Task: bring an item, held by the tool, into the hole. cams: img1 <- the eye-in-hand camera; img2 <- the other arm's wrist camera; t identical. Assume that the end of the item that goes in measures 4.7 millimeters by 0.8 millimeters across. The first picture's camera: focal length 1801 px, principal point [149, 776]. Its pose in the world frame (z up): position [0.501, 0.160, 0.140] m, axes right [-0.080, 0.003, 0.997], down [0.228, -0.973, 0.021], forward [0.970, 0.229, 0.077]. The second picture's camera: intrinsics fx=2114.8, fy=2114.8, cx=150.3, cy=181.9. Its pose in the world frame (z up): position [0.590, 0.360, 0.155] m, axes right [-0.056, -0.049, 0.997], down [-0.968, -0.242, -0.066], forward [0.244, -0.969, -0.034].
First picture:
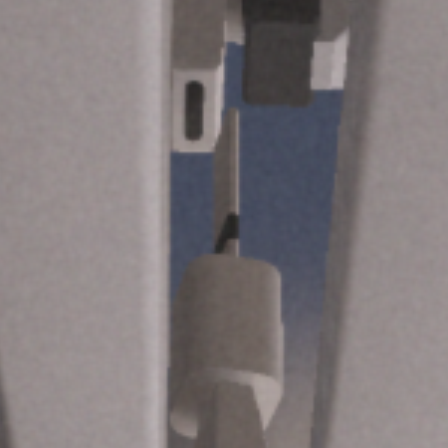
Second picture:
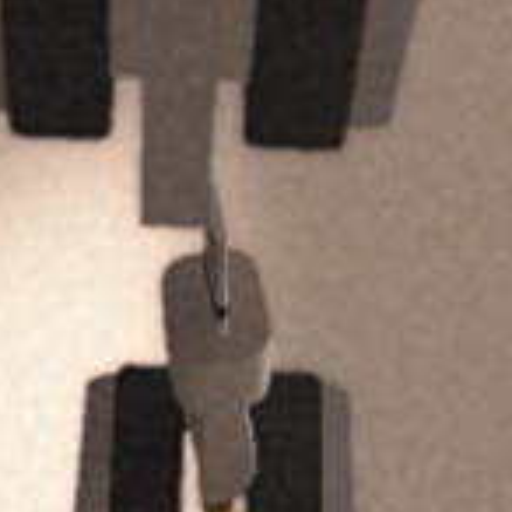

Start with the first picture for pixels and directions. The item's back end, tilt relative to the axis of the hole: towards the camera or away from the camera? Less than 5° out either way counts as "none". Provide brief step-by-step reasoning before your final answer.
If it were straight, the item would be seen about 37° from end-on
It's seen about 46° from end-on
Its back end leans 46 - 37 = 9° away from the camera, so its tip points towards the camera
=> away

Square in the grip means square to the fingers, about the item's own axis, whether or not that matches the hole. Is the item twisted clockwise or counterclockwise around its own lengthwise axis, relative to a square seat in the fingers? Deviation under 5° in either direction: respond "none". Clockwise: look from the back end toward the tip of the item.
clockwise

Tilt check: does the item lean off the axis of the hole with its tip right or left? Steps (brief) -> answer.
Tip at [225, 129]
20 mm back along its center line: [225, 348]
If it were straight, that would be at [215, 316]
The difference has a component of 12.1 px right
At about 14.57 px/mm, that's 12.1 / 14.57 = 0.8 mm
Its back end leans asin(0.8 / 20) = 2° that way, so its tip points left
=> left

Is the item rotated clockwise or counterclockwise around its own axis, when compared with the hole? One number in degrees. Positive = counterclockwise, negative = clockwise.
-13

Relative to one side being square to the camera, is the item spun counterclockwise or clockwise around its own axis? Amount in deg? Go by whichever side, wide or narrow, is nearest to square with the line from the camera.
clockwise, 15°

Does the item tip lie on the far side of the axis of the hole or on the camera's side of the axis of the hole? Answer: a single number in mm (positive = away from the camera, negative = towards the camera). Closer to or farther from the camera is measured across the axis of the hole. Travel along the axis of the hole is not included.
-0.5
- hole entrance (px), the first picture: [193, 111]
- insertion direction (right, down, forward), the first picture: [0.06, -0.83, 0.55]
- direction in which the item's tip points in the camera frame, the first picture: [0.02, -0.91, 0.42]
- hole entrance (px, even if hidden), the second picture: [175, 176]
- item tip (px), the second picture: [215, 209]
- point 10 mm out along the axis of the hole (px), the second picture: [171, 266]
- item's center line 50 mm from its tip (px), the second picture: [215, 466]
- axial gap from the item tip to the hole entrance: 2.6 mm
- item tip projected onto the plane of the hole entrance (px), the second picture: [217, 184]
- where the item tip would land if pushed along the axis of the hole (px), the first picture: [226, 107]

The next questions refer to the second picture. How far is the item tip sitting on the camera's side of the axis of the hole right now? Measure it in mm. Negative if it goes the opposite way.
0.4

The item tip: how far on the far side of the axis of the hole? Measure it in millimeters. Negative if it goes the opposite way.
-0.4
